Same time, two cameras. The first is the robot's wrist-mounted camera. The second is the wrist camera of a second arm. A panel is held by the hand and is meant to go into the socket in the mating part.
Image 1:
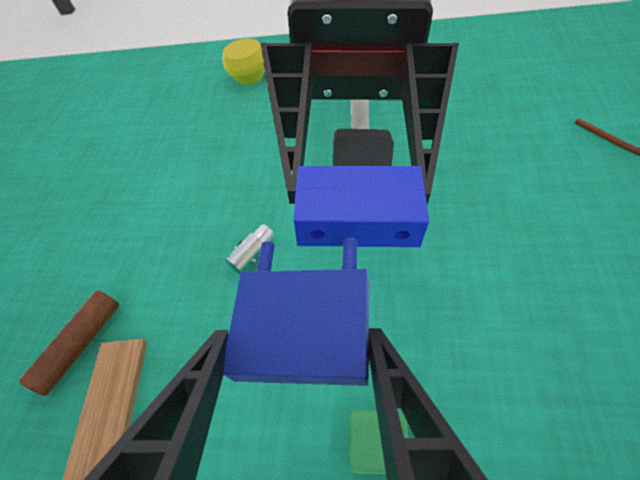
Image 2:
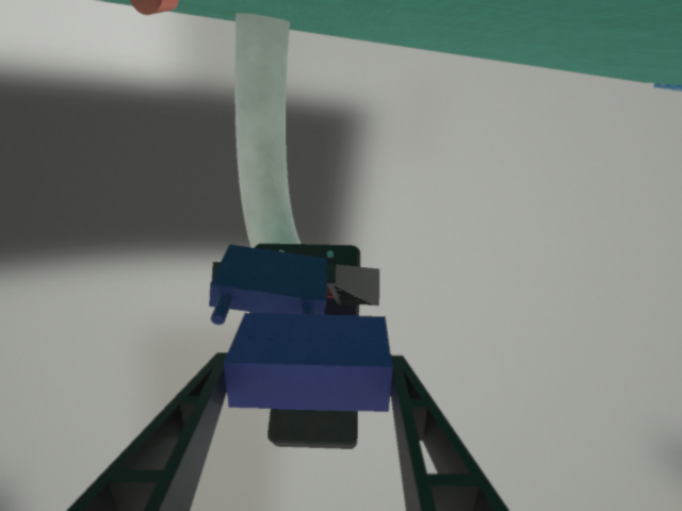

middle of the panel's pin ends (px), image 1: (308, 242)
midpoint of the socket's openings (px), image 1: (359, 234)
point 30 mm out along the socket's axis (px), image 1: (362, 305)
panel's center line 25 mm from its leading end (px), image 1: (302, 302)
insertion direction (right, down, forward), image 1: [0.03, -0.82, 0.57]
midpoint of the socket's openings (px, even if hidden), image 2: (315, 334)
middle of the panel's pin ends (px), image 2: (262, 326)
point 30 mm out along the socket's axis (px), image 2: (320, 294)
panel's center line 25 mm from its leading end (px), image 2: (270, 290)
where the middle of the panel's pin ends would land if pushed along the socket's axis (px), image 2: (260, 330)
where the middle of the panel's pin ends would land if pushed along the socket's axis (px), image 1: (308, 236)
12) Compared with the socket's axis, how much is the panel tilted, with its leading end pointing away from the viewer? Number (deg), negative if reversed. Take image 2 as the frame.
3
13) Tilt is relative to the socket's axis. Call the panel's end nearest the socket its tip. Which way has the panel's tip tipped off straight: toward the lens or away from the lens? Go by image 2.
Away from the lens, by 3°.
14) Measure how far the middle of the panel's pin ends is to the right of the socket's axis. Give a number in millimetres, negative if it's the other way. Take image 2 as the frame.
-19.6
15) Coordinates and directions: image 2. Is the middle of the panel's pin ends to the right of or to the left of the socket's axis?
left
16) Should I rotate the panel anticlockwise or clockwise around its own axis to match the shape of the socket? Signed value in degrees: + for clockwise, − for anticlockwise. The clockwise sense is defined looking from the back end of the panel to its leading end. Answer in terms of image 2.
9
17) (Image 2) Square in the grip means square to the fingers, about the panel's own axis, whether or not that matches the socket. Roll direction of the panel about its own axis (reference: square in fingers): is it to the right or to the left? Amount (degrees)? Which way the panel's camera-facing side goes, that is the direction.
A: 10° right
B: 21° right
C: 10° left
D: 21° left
A
